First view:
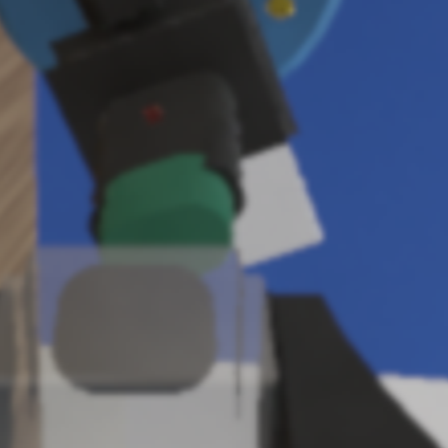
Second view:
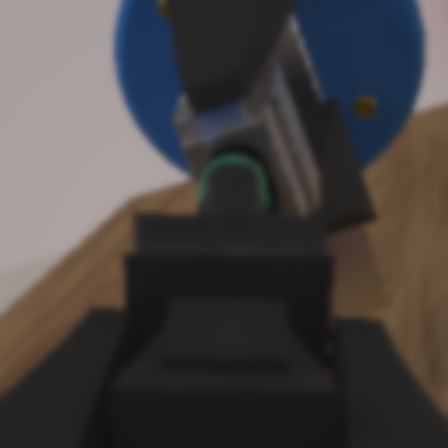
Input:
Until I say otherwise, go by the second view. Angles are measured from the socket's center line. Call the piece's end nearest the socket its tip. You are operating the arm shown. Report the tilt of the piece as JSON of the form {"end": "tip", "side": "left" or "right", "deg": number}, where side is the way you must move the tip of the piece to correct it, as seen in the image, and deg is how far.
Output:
{"end": "tip", "side": "right", "deg": 3}

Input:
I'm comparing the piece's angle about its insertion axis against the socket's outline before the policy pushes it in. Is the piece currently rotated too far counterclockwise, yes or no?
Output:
No.

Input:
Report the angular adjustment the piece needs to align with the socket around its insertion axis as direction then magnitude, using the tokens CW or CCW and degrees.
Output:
CCW 21

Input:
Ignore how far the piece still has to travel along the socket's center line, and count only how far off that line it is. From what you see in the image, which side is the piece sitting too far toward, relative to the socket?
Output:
The left

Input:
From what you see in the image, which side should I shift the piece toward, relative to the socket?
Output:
The right

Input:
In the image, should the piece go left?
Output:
No

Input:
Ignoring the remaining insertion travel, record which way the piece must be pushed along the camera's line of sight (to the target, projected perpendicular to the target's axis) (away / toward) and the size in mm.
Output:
Away, 2 mm

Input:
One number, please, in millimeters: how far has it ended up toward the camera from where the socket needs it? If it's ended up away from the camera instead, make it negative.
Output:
+2 mm

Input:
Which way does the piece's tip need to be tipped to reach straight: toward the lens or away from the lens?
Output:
Toward the lens, by 2°.
